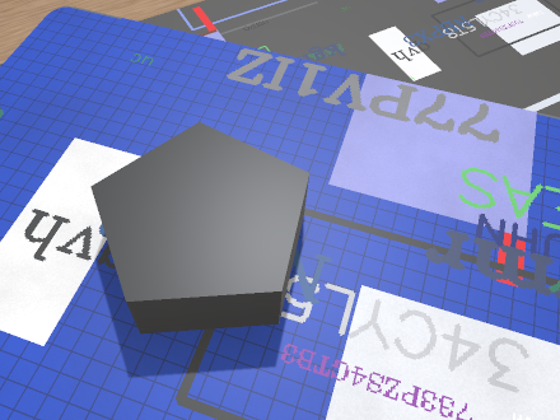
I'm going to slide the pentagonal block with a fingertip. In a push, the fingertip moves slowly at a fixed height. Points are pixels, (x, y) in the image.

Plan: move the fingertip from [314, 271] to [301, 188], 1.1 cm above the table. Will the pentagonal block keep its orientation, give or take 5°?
No.

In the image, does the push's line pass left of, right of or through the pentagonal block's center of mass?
Right of it

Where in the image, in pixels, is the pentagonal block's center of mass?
[204, 229]

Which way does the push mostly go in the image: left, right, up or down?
up
